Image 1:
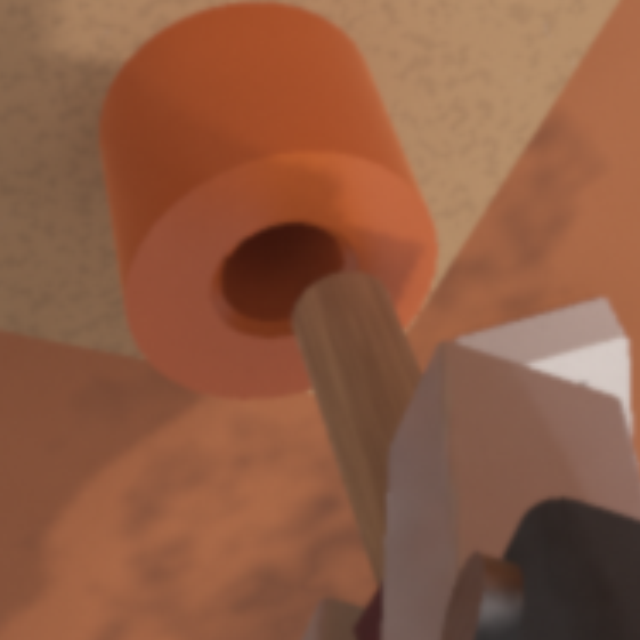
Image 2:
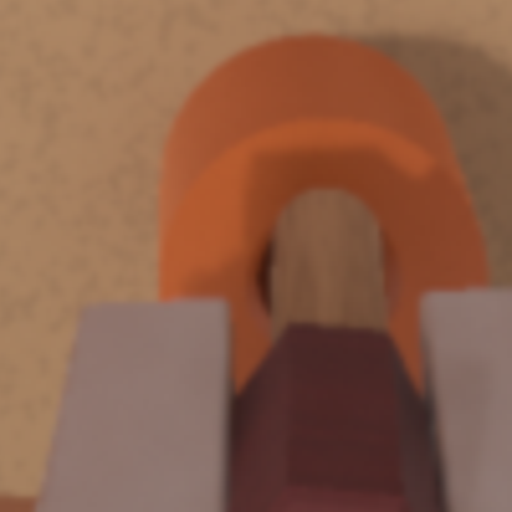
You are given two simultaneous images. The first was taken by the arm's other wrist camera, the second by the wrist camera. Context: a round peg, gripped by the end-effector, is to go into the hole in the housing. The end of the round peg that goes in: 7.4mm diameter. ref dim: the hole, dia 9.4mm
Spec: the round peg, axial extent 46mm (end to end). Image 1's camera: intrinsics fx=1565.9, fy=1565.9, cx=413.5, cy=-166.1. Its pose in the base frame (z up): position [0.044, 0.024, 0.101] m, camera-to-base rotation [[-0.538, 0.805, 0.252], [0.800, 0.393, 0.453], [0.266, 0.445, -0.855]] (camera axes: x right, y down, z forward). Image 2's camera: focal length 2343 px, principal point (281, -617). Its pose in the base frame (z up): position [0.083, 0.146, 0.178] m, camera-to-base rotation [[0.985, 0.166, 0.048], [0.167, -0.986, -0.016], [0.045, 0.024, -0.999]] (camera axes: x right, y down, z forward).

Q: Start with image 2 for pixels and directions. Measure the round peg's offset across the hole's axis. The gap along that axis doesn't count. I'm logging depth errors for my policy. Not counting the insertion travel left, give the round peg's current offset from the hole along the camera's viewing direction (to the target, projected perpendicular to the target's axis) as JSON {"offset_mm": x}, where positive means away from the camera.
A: {"offset_mm": -3.9}
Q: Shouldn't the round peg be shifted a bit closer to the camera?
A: No
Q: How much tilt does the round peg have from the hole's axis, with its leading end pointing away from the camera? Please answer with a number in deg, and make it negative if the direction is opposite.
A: 1
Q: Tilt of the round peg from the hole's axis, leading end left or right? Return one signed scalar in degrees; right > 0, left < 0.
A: 3
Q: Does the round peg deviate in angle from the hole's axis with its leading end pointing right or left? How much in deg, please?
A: 3 degrees right
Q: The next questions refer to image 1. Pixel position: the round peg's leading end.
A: (341, 312)
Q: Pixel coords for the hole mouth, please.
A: (285, 280)
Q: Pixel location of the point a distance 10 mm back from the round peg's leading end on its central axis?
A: (378, 410)
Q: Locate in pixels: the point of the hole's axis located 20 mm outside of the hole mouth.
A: (347, 500)
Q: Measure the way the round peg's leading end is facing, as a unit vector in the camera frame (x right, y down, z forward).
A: [-0.29, -0.40, 0.87]
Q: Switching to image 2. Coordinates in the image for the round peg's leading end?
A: (326, 241)
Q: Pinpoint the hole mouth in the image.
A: (323, 283)
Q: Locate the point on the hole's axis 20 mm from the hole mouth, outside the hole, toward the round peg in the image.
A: (344, 414)
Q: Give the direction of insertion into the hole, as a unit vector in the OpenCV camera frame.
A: [-0.05, -0.02, 1.00]
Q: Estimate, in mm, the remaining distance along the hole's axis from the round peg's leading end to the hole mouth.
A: 2.5 mm
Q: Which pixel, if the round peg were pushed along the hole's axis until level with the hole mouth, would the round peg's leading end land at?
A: (324, 227)
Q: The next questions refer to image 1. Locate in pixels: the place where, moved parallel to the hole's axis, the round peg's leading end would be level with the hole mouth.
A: (333, 288)
